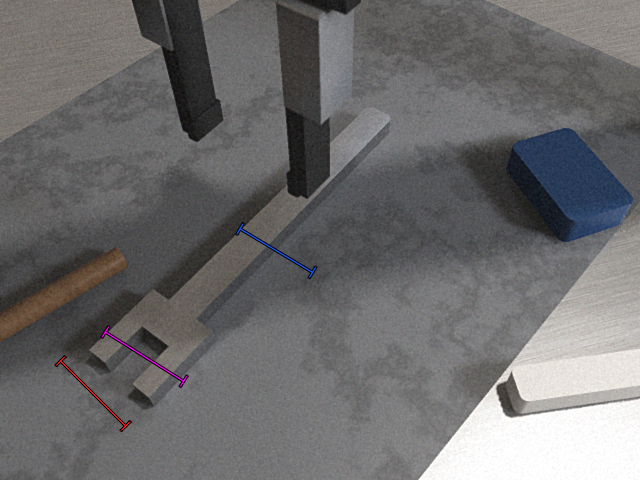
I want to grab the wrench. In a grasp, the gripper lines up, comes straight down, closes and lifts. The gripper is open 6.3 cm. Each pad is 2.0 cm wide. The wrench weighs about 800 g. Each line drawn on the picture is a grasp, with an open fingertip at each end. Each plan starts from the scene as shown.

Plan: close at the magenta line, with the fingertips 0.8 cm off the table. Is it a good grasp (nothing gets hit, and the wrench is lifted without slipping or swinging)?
No

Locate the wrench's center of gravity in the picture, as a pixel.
[258, 240]

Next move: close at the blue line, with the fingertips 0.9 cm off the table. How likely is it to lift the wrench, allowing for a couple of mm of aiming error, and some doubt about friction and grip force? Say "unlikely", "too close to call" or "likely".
likely
